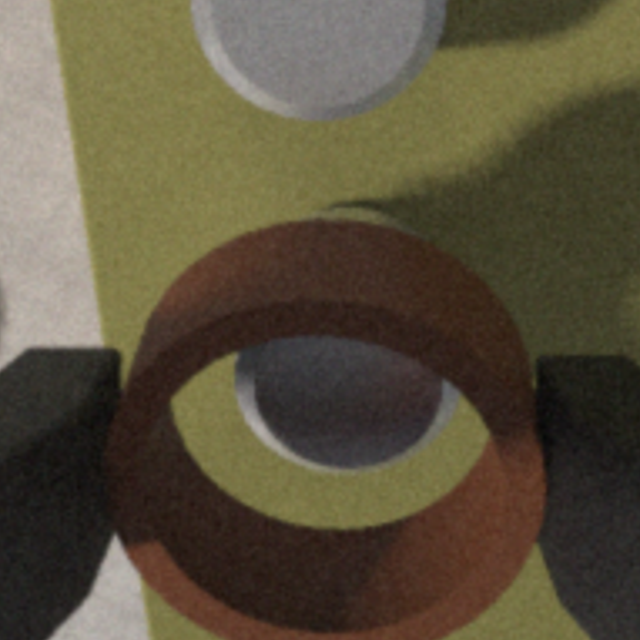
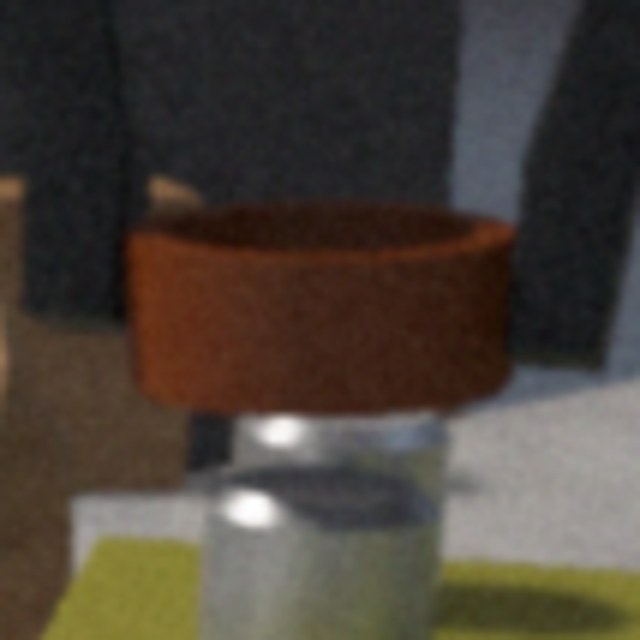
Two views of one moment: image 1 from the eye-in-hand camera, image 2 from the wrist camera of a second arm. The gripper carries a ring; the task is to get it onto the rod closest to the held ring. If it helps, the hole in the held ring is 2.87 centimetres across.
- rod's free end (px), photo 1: [348, 389]
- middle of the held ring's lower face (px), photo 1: [332, 396]
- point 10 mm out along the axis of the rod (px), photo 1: [348, 448]
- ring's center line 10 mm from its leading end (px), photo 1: [325, 463]
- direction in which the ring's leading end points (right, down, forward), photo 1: [0.05, -0.43, 0.90]
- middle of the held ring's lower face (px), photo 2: [320, 381]
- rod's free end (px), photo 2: [324, 484]
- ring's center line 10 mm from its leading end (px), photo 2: [321, 272]
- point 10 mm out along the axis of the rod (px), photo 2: [330, 376]
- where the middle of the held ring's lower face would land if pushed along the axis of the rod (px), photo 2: [314, 473]
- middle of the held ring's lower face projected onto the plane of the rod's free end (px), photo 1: [333, 347]
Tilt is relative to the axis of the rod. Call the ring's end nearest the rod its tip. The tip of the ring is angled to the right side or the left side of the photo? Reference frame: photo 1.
It is angled to the right side.
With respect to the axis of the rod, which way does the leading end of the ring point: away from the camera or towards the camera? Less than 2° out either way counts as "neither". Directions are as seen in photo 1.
neither
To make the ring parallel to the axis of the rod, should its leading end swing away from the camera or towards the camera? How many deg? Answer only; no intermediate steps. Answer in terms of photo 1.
away, 1°
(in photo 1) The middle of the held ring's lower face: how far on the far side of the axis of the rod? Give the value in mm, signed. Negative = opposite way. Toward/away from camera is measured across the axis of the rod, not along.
-4.5
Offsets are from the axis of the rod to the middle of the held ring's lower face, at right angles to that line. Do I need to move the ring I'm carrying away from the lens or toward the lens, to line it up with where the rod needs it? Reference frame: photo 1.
I need to move it away from the lens.
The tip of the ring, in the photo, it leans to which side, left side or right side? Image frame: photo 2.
right
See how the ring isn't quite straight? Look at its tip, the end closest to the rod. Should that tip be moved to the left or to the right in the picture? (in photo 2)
Left
